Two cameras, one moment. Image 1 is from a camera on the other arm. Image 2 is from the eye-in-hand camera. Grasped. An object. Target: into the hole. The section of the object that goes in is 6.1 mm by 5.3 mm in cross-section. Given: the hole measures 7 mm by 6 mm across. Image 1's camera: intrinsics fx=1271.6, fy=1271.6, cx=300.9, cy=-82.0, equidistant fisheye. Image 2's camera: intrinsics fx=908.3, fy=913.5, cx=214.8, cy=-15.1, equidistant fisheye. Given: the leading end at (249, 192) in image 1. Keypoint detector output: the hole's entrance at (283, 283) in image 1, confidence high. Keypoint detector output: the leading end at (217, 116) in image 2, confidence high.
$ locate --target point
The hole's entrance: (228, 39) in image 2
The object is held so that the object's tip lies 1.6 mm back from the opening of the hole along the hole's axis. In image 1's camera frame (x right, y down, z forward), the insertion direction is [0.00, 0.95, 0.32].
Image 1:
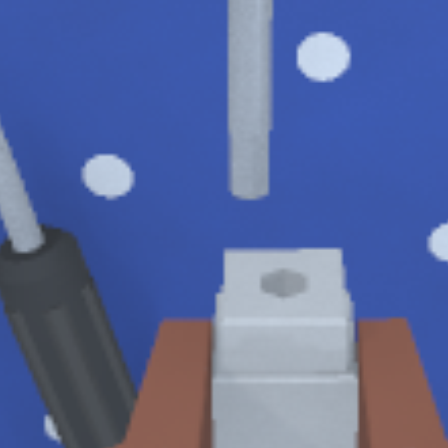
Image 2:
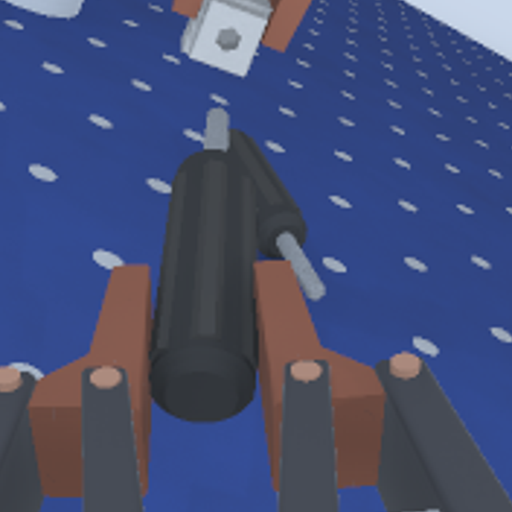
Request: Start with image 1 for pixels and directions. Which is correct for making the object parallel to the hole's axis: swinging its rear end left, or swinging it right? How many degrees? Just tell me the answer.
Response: 1 degree left
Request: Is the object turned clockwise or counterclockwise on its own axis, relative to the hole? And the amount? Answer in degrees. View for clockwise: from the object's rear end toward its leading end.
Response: Hard to tell from this view: somewhere between 8 degrees clockwise and 23 degrees counterclockwise. I'd look again from closer, or from another side.
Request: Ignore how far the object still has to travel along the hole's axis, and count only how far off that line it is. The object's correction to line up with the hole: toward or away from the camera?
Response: Toward
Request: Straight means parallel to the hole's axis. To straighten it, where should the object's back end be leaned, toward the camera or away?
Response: It should be leaned toward the camera.
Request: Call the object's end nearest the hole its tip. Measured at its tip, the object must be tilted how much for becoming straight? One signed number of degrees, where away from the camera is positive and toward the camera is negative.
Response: +7°
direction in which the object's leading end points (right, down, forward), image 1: [-0.02, 0.98, 0.21]
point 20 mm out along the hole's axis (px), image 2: (232, 61)
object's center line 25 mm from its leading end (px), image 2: (214, 161)
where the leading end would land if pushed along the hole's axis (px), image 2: (217, 114)
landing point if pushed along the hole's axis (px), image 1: (249, 201)
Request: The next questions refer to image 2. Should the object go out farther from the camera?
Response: No
